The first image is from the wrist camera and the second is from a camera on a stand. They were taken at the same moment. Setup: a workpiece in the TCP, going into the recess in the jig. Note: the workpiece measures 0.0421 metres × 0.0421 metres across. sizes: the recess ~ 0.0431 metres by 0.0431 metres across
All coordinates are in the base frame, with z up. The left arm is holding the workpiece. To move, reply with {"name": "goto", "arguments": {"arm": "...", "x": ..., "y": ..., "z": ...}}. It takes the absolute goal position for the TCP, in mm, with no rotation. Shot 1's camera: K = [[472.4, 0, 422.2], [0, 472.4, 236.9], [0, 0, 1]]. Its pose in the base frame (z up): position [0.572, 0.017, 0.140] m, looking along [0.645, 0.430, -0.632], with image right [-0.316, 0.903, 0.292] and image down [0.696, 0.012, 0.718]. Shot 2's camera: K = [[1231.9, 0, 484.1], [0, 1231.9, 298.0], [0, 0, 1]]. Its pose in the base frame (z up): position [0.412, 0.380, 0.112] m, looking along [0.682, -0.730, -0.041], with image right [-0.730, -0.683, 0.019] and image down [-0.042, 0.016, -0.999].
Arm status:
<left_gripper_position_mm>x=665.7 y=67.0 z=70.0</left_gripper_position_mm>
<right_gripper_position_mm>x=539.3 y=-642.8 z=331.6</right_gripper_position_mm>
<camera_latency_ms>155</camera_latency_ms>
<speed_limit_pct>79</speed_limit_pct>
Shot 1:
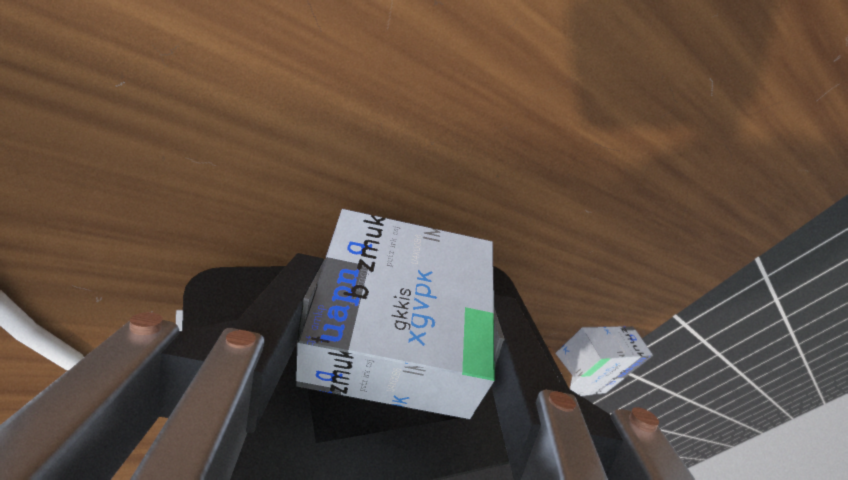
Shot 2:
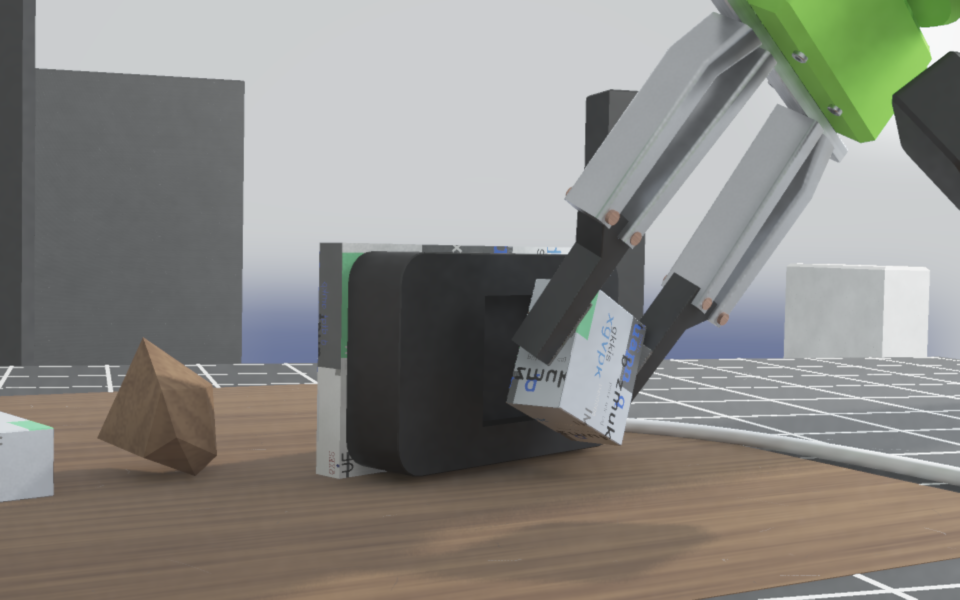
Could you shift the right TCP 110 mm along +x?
{"name": "goto", "arguments": {"arm": "right", "x": 649.3, "y": -642.8, "z": 331.6}}
